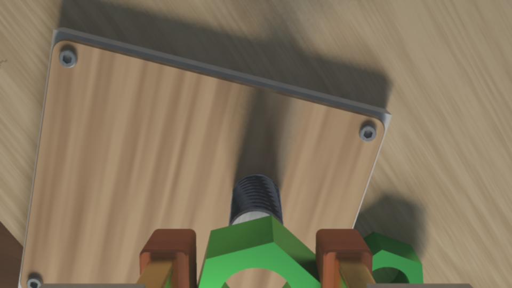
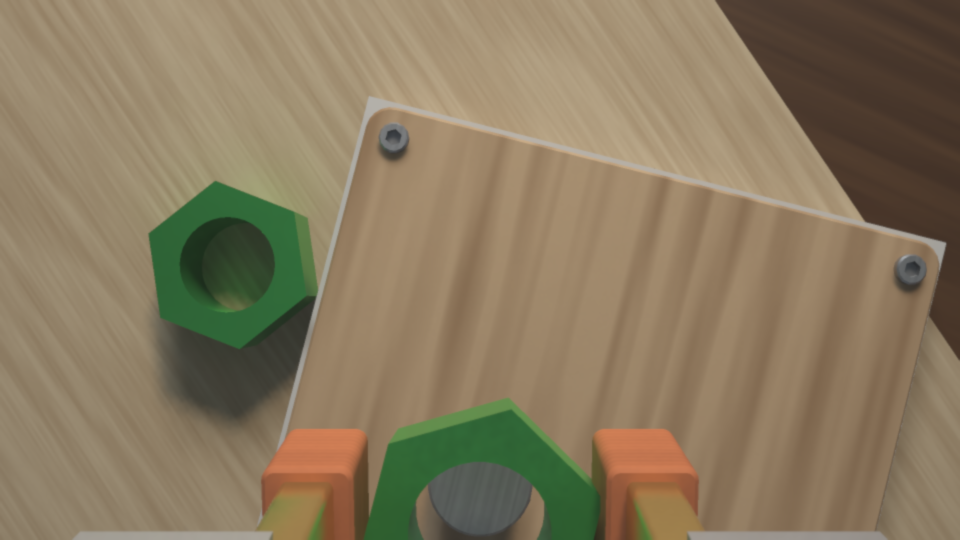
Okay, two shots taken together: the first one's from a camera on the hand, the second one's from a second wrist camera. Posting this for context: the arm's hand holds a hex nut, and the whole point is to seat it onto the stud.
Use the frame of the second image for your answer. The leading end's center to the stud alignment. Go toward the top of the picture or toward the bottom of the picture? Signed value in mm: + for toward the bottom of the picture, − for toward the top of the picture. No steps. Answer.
0.1
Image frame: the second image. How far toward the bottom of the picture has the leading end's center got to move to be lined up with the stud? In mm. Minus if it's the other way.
0.1
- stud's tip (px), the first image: (255, 235)
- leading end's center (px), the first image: (255, 268)
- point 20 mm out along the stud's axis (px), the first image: (255, 275)
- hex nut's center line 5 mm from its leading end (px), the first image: (255, 279)
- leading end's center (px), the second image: (480, 508)
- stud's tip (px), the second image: (480, 484)
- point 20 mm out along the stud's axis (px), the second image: (480, 515)
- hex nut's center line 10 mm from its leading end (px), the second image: (479, 526)
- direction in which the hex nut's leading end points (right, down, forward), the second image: [0.00, 0.03, 1.00]
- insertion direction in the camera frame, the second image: [0.00, 0.03, 1.00]
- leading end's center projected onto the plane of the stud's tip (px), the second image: (480, 483)
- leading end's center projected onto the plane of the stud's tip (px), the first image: (255, 236)
